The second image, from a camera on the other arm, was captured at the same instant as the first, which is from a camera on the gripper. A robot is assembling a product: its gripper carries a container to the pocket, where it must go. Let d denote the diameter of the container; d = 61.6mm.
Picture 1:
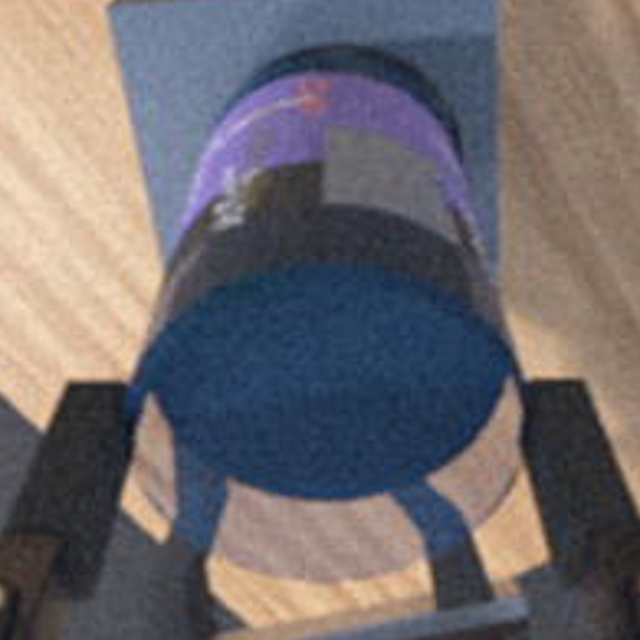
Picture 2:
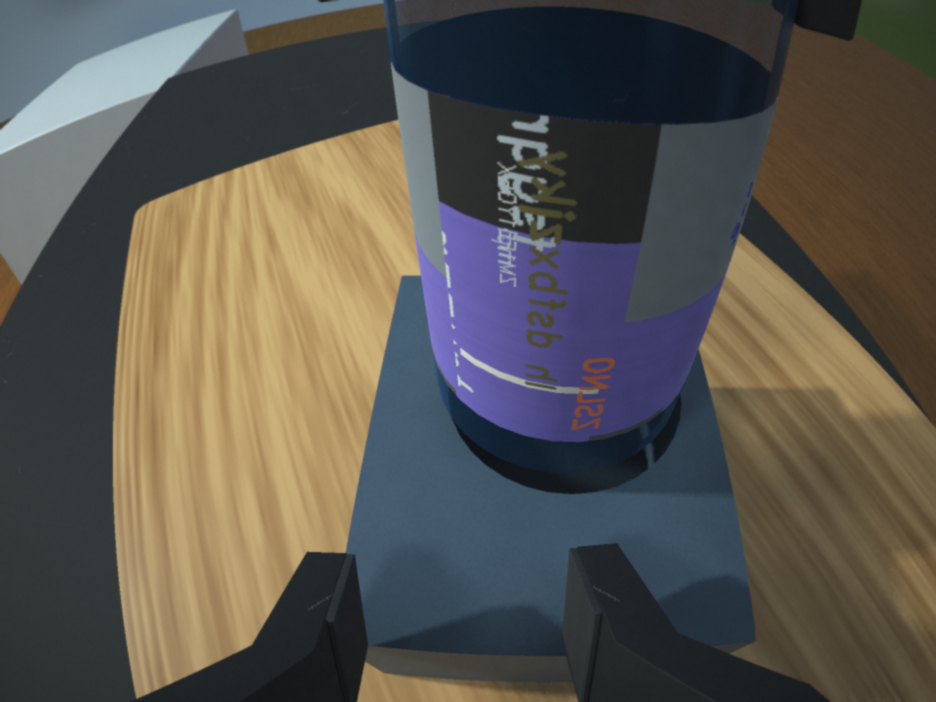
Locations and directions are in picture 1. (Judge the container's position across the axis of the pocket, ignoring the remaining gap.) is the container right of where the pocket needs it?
no
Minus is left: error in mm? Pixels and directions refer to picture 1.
-2.6 mm
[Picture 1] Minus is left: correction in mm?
2.6 mm
